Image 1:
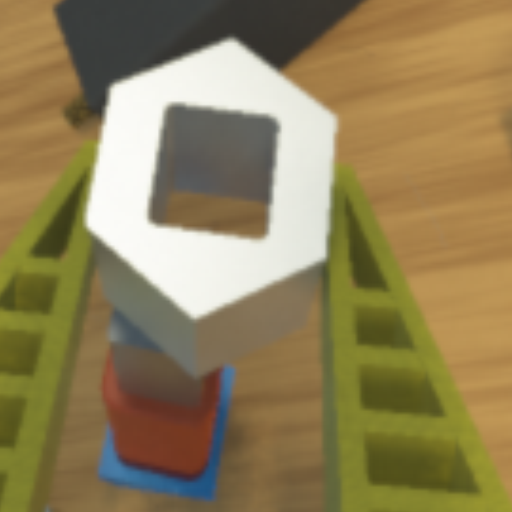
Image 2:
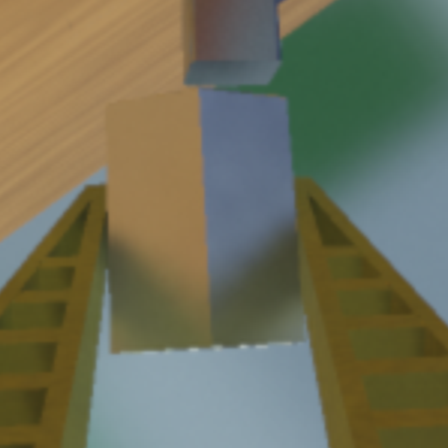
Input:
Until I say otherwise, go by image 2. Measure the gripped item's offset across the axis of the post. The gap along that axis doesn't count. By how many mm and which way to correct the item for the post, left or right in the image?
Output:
5.4 mm right
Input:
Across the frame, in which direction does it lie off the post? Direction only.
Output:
left
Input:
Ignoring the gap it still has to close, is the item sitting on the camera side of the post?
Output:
No
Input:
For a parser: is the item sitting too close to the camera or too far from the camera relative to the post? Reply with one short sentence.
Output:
It is too far from the camera.
